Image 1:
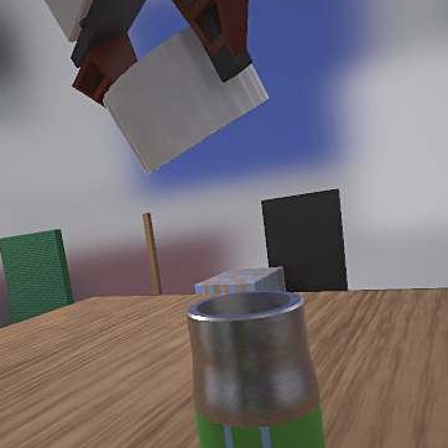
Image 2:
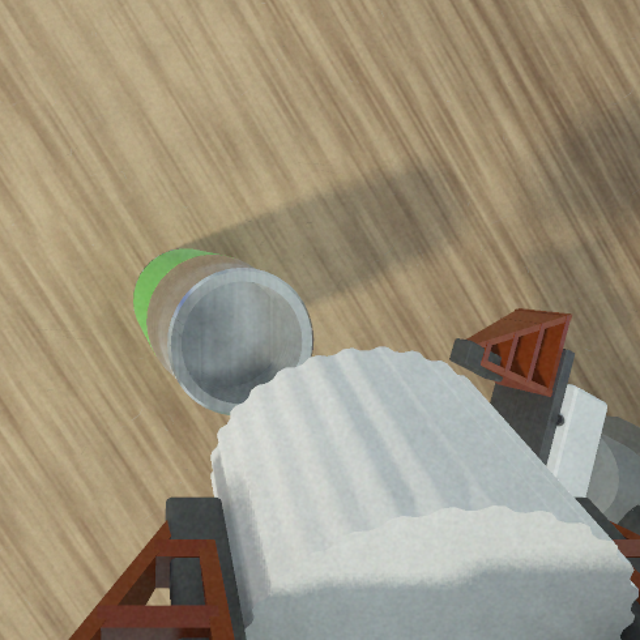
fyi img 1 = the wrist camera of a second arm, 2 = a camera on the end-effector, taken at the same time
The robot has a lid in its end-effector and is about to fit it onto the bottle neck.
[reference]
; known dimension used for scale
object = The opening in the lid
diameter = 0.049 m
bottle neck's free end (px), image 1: x=242, y=302
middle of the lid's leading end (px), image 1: x=205, y=138
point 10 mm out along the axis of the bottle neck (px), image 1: x=239, y=279
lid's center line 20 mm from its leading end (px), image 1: x=179, y=91
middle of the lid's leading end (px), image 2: x=347, y=460
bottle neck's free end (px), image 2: x=242, y=342
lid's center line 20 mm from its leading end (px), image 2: x=394, y=558
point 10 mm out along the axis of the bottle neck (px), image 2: x=251, y=350
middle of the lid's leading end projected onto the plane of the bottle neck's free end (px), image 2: x=245, y=368
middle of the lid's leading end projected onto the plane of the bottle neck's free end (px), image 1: x=227, y=307

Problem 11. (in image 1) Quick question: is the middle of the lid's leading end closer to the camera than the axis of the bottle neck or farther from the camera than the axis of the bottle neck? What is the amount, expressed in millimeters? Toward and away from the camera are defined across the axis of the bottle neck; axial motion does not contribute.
5 mm closer

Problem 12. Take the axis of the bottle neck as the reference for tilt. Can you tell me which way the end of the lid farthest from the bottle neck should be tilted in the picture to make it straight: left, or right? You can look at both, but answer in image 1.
Right

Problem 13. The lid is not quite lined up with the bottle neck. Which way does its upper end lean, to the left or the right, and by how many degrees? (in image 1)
To the left, 22°

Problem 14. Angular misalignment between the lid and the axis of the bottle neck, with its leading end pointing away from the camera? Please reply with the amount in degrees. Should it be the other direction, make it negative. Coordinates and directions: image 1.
9

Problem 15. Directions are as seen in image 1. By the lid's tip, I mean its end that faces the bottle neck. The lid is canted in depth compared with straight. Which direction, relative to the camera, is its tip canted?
Away from the camera

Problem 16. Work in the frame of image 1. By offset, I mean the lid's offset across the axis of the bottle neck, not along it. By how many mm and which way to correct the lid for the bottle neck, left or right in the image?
7 mm right

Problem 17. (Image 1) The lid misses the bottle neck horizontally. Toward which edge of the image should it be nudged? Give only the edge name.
right
